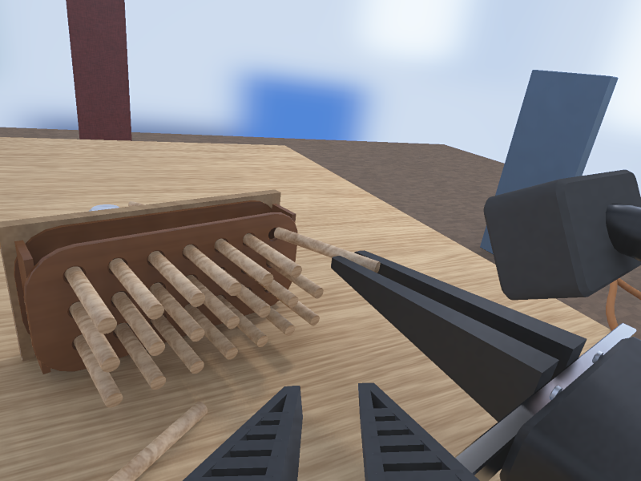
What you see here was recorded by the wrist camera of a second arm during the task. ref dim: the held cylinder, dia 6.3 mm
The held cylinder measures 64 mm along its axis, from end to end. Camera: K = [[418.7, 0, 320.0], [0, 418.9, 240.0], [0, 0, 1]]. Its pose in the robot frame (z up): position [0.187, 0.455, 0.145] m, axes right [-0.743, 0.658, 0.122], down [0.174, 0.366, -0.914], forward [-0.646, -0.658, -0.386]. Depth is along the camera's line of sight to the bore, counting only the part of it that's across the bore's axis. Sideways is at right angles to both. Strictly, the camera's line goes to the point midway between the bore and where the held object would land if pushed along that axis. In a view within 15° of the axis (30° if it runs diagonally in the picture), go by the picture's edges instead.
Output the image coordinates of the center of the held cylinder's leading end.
(277, 232)
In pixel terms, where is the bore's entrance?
(274, 234)
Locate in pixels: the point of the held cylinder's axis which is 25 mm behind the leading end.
(313, 245)
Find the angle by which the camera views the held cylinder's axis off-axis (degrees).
55°
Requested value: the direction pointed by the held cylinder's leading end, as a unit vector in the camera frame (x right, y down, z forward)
[-0.83, -0.28, 0.49]
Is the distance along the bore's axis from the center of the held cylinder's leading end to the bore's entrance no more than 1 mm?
yes
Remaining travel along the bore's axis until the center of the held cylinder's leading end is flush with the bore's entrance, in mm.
0.9 mm
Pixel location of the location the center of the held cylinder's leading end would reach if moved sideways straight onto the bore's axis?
(275, 235)
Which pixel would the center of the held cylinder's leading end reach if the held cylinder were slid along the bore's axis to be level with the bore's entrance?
(276, 231)
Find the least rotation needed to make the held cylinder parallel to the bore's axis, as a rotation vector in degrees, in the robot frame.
[-2, 0, -14]
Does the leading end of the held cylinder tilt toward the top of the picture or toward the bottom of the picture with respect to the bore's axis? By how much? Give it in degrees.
down, 9°
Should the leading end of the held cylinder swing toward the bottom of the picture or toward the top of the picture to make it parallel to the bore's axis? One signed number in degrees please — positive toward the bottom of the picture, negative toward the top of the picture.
-9
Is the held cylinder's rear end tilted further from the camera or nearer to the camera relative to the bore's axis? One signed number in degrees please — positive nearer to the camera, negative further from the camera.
-11
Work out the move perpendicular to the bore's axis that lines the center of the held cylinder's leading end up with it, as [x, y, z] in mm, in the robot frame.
[1.5, 0.0, -1.4]
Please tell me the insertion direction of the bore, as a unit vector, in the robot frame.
[0.00, -1.00, 0.00]
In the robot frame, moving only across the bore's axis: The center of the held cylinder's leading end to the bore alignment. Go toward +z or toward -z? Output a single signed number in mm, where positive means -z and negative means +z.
+1.4
